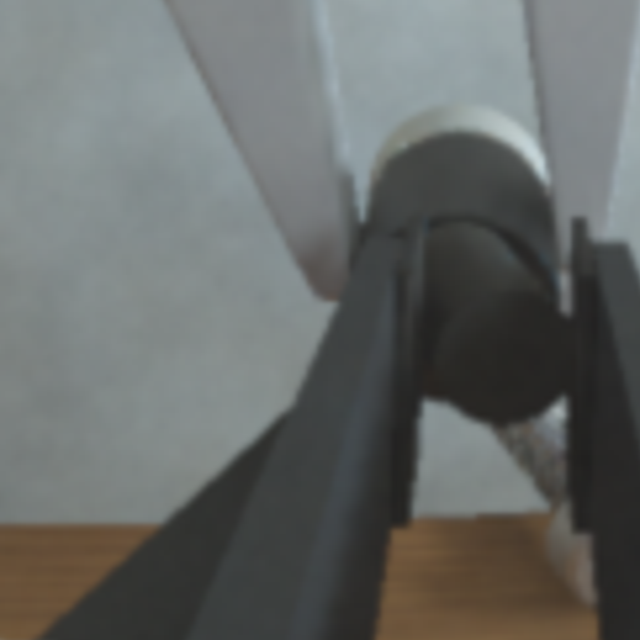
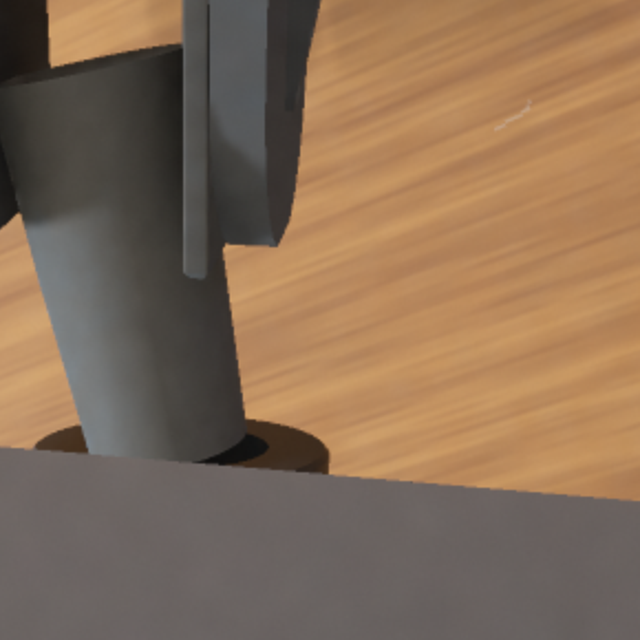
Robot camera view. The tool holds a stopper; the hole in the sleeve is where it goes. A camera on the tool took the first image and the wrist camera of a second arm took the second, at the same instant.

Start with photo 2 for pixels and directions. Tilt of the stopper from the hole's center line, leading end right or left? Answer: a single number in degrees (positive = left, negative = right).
-11

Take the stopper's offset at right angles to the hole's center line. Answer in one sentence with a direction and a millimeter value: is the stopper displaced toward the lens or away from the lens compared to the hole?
It is displaced 5 mm toward the lens.

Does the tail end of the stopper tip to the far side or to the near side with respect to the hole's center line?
near side
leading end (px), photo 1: (457, 274)
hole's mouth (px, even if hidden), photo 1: (457, 313)
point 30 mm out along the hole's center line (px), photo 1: (456, 451)
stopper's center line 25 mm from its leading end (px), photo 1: (506, 357)
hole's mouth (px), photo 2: (179, 446)
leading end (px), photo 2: (169, 444)
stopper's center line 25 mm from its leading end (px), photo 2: (89, 71)
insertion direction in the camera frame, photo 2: [0.00, 0.93, 0.36]
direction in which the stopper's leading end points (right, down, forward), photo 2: [0.19, 0.89, 0.42]
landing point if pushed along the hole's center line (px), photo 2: (169, 462)
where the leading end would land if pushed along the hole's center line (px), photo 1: (457, 269)
